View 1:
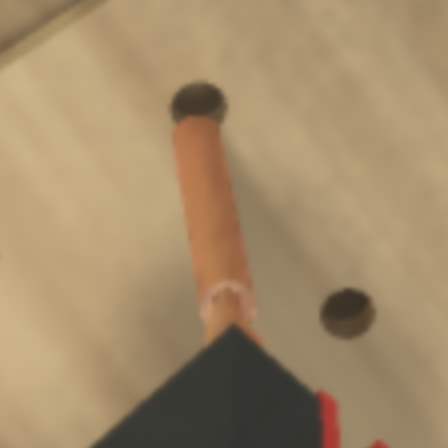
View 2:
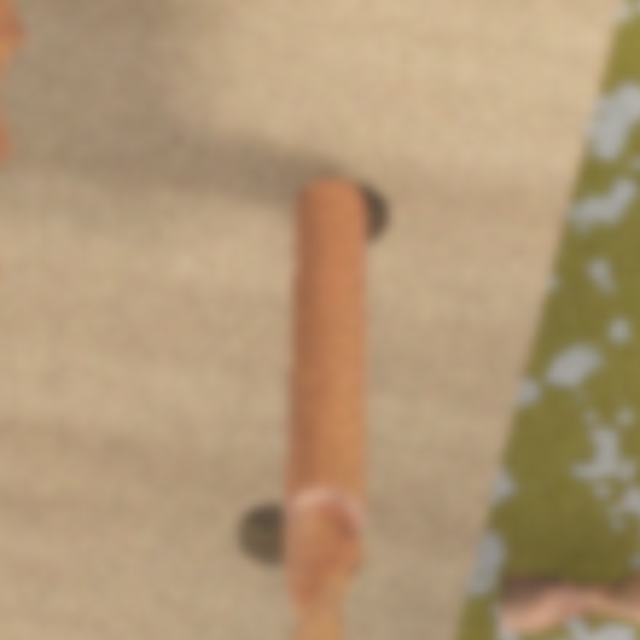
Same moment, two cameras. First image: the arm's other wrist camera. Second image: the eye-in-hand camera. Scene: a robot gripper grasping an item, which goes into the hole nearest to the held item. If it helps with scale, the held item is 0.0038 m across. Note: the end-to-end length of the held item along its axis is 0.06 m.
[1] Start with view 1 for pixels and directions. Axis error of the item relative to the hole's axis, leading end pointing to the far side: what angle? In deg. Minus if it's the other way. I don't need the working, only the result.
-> -0.8
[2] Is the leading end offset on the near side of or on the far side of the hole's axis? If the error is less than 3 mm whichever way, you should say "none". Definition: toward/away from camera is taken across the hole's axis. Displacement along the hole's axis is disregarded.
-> none
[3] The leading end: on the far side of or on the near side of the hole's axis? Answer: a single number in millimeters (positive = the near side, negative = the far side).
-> -2
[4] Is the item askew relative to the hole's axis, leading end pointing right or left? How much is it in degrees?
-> 0.7 deg left
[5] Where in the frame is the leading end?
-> [196, 136]
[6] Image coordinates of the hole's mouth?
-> [198, 108]
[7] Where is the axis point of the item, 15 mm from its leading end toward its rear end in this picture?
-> [213, 227]
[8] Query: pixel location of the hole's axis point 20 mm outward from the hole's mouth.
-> [218, 226]
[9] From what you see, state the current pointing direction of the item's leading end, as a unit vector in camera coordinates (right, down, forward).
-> [-0.10, -0.23, 0.97]
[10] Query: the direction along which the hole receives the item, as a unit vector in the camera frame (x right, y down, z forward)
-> [-0.09, -0.22, 0.97]
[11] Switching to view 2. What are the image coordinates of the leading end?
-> [329, 205]
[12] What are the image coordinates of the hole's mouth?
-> [349, 215]
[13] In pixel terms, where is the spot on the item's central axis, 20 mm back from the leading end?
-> [326, 436]
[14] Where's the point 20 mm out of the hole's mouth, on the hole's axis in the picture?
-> [355, 445]
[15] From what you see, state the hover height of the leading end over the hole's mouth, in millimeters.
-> 1
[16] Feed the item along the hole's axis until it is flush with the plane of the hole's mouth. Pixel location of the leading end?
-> [329, 192]
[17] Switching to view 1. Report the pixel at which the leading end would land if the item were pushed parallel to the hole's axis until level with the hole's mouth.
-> [195, 129]
